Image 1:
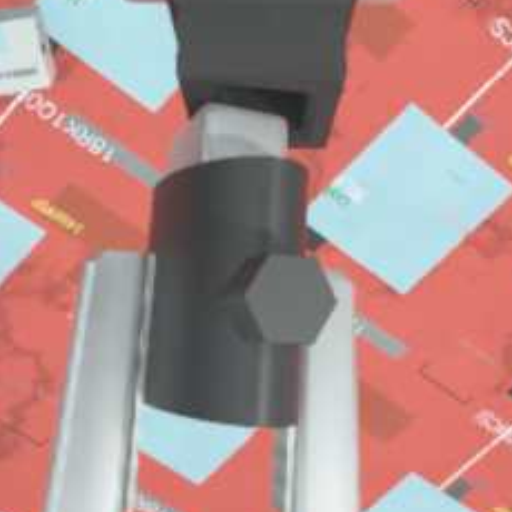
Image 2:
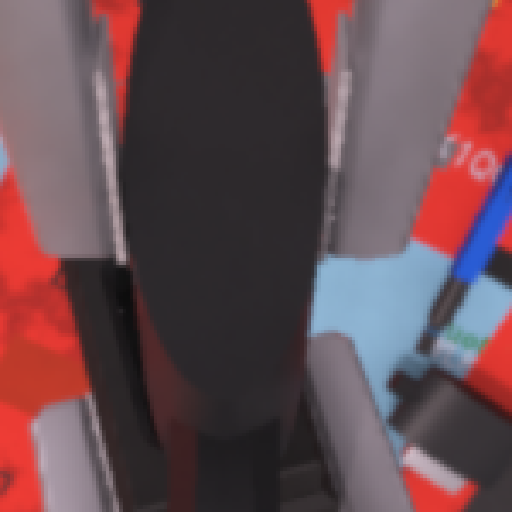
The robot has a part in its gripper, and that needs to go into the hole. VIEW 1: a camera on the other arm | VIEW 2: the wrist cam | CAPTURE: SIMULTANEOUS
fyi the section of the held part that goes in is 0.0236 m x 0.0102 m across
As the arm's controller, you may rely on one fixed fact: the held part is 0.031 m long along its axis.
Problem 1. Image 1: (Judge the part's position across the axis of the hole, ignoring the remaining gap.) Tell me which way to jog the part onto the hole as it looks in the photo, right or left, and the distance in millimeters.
Right, 4.0 millimeters
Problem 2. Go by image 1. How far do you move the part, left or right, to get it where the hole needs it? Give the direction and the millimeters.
4.0 mm right
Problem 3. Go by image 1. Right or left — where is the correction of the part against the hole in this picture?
Right
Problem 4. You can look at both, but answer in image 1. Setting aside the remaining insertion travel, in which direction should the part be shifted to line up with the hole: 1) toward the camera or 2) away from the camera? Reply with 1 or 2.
1
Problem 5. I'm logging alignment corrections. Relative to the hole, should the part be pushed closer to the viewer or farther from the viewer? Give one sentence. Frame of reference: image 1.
It should be pushed closer to the viewer.
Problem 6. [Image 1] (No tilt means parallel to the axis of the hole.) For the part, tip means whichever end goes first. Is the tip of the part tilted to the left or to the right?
The tip is tilted to the right.
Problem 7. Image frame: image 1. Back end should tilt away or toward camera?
toward
